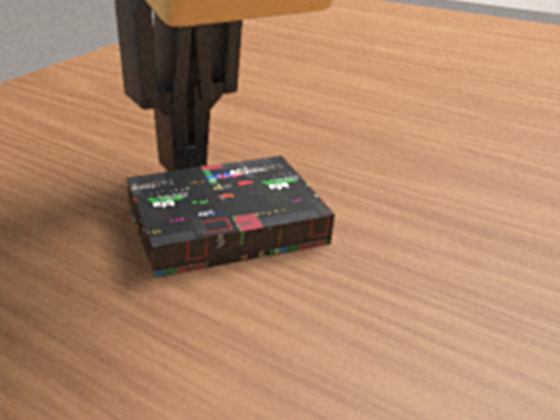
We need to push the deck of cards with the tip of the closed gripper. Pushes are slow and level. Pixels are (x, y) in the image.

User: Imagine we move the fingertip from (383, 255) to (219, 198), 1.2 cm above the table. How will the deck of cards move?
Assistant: It slides, and turns counterclockwise by about 10° (seen from above).
